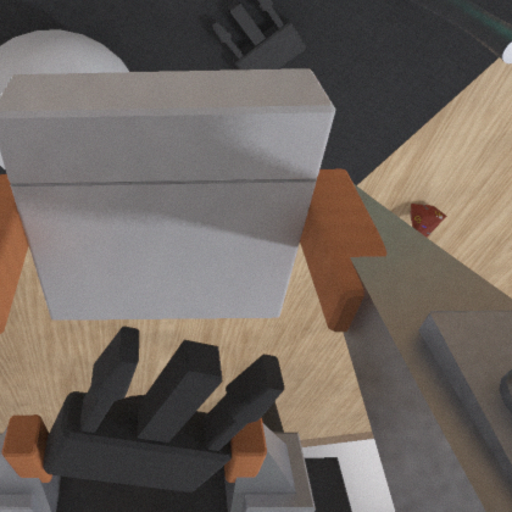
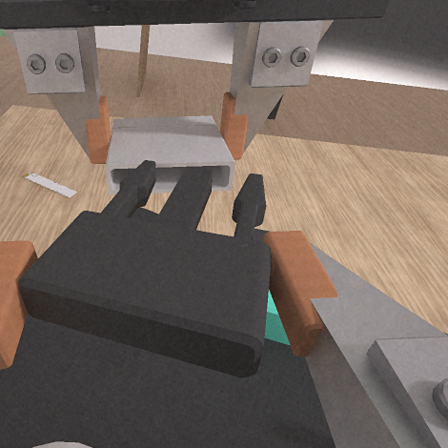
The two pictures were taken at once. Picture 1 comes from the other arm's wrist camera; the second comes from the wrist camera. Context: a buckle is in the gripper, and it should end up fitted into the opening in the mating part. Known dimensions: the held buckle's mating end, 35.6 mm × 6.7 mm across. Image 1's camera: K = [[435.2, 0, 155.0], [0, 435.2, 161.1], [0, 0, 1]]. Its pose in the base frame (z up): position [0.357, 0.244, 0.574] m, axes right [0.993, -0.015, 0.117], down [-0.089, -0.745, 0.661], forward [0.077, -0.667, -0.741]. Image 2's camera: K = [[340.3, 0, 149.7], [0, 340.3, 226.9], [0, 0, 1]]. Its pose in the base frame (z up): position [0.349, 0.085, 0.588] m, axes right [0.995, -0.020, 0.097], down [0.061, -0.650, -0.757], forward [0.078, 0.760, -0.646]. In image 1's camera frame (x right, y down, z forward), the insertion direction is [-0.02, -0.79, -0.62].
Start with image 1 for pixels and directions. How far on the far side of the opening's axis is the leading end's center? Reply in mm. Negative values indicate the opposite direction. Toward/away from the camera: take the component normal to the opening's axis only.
-5
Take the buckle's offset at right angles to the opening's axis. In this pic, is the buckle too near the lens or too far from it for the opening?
Too near
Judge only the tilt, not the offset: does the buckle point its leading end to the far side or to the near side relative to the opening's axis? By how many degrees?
3 degrees to the far side
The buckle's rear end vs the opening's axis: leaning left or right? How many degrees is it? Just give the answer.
20 degrees left
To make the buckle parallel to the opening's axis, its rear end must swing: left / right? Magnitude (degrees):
20 degrees right
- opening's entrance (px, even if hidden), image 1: [164, 293]
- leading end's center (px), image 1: [204, 358]
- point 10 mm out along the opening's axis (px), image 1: [165, 324]
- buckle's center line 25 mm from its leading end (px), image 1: [158, 416]
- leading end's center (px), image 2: [199, 178]
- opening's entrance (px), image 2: [170, 178]
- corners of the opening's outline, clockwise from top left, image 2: [109, 169], [230, 165], [228, 187], [112, 191]
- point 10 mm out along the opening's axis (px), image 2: [172, 195]
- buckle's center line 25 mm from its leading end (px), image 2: [174, 230]
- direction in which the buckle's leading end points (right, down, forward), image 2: [0.33, -0.56, 0.76]
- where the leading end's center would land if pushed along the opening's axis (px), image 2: [194, 159]
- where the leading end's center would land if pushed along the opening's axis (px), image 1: [207, 323]
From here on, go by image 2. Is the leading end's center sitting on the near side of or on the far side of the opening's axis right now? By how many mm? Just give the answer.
4 mm to the near side
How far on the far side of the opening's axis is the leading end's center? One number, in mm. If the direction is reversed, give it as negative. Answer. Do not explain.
-4
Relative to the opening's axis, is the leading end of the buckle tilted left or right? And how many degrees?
20 degrees right
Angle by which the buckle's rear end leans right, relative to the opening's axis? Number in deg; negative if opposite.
-20
